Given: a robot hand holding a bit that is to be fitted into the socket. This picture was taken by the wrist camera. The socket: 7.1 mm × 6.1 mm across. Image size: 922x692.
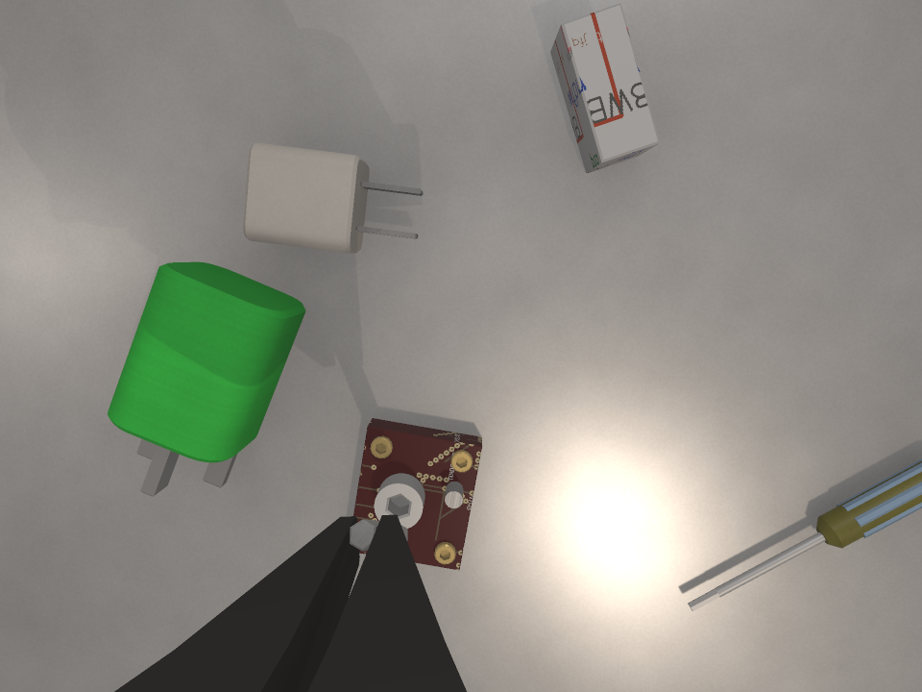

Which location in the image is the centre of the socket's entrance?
(398, 506)
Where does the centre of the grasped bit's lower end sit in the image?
(397, 535)
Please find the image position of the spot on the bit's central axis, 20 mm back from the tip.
(382, 535)
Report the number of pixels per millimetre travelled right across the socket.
3.3
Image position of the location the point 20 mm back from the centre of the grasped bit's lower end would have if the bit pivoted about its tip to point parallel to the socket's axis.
(387, 573)
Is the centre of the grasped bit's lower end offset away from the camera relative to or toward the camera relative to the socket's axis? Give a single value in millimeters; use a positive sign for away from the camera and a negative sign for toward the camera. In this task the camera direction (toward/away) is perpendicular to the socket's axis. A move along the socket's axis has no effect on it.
-1
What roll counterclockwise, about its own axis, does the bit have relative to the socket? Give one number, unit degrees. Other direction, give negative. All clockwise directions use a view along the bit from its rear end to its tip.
13
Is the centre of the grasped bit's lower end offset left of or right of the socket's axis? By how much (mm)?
2 mm right
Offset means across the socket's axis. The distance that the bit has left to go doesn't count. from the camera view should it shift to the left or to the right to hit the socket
to the left
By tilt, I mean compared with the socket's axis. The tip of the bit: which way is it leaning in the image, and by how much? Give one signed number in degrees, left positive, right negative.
-10°
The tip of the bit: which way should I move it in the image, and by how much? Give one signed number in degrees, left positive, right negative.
10°
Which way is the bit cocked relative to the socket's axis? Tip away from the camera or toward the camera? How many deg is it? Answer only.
24 deg away
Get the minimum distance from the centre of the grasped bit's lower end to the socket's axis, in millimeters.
2
